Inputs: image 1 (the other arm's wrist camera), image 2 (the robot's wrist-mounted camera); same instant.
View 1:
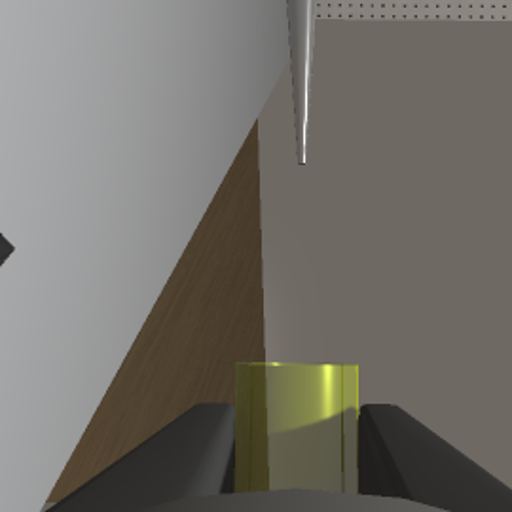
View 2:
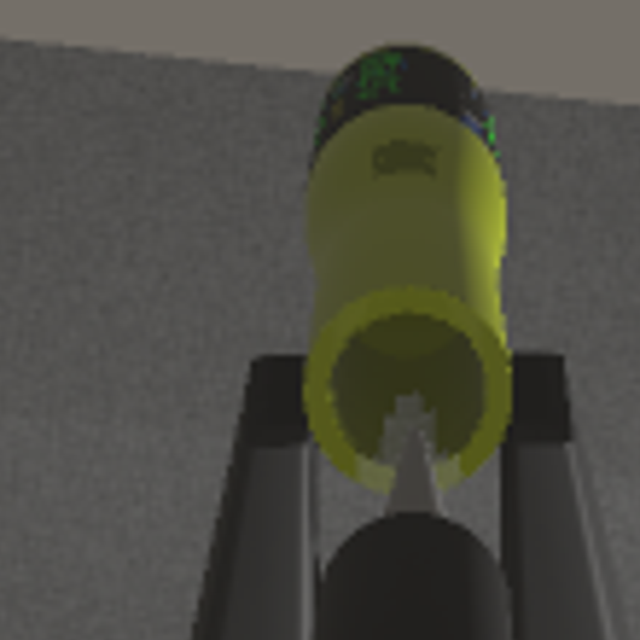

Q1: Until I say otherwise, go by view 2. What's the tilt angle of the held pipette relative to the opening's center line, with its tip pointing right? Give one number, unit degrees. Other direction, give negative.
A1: 1
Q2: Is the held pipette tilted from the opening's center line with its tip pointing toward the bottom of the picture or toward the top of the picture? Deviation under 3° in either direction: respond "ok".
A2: ok
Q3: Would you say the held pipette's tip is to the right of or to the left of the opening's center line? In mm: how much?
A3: right, 0.4 mm
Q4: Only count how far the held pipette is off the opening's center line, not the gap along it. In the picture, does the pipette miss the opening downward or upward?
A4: It misses upward in the picture.
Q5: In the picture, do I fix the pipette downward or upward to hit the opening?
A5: Fix it downward in the picture.
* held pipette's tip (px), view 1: (301, 164)
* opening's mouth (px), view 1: (297, 364)
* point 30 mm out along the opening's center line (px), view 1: (299, 148)
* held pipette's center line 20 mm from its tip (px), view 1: (301, 38)
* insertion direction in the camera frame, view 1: [-0.01, 0.95, -0.30]
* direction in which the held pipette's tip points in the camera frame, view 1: [0.00, 0.95, -0.32]
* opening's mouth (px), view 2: (408, 391)
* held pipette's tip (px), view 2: (415, 435)
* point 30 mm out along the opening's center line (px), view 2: (410, 504)
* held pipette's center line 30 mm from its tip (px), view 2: (413, 568)
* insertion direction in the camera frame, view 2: [0.00, 0.01, 1.00]
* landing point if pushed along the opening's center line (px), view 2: (413, 337)
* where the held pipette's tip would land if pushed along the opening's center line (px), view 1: (300, 363)
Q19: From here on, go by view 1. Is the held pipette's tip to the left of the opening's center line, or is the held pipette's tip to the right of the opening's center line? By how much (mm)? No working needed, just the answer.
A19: right, 0.4 mm
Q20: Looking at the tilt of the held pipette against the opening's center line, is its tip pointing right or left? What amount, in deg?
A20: right, 1°
